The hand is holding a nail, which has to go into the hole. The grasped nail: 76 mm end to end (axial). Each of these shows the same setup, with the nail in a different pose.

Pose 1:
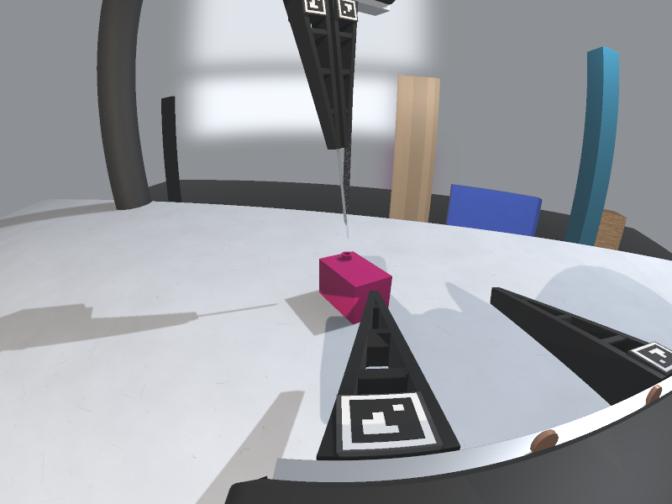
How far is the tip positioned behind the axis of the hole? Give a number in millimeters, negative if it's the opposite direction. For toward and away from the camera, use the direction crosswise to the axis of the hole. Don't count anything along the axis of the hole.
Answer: 1.8
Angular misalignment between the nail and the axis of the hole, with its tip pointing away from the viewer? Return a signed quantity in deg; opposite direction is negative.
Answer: 1
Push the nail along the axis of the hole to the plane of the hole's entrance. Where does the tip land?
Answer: (344, 252)
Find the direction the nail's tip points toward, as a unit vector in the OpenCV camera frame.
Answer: [0.10, 0.91, 0.40]

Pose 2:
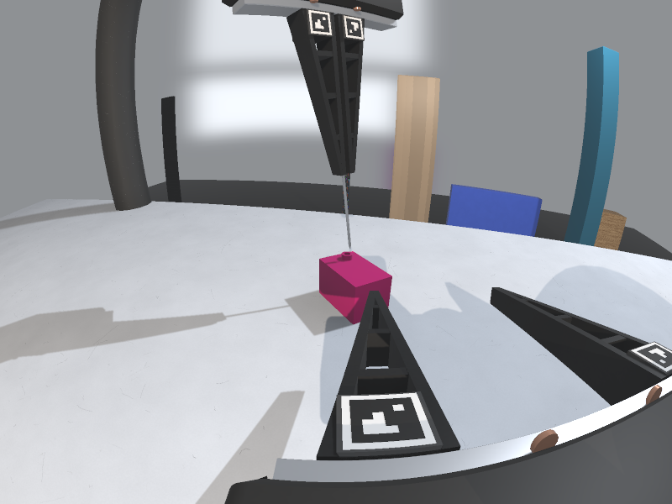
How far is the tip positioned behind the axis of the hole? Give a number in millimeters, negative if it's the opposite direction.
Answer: -2.1
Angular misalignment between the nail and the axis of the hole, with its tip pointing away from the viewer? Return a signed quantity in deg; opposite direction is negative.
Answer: 2
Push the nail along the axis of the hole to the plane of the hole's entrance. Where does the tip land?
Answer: (349, 254)
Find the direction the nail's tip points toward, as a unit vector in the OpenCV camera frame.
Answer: [0.10, 0.90, 0.42]

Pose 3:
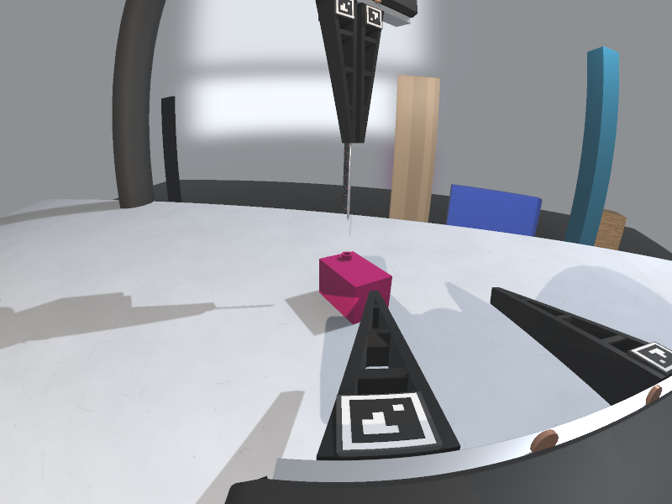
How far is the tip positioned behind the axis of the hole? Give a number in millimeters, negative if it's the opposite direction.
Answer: 1.5
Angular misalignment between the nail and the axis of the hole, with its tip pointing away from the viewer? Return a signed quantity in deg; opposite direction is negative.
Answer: -13
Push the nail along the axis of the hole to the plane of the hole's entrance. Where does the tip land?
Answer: (346, 252)
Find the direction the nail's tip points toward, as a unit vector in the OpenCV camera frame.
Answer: [-0.04, 0.98, 0.19]

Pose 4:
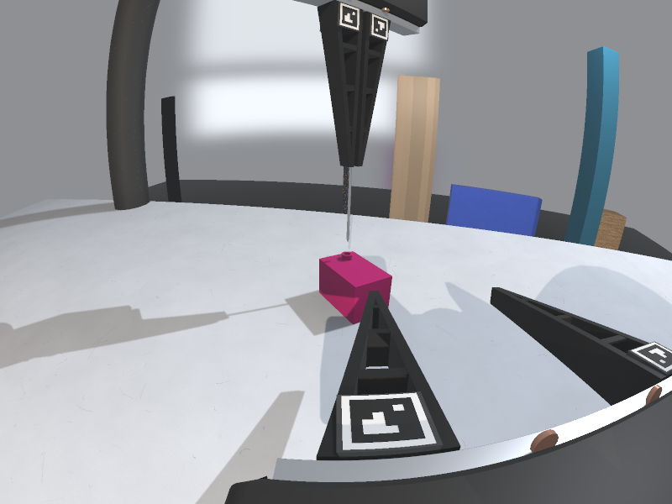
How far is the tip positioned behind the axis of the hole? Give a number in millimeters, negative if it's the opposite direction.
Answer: 0.0
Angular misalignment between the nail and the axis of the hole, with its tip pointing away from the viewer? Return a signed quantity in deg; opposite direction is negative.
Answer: 0
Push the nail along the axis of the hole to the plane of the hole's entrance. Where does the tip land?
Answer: (347, 253)
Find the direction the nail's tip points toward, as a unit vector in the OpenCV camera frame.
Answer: [-0.03, 0.92, 0.40]

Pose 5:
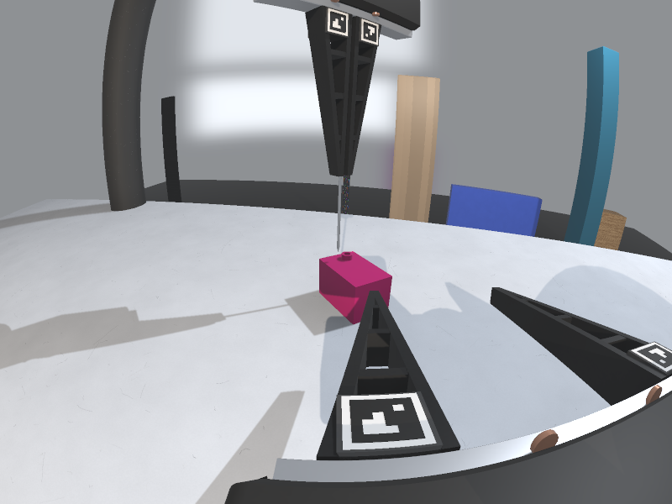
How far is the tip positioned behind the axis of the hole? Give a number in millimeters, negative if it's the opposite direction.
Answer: -4.4
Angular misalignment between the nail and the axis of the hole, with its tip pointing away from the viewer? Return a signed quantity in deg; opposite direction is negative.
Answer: 0
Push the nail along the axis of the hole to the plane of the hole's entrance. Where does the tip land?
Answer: (337, 255)
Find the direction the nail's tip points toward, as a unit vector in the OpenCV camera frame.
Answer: [-0.02, 0.92, 0.40]
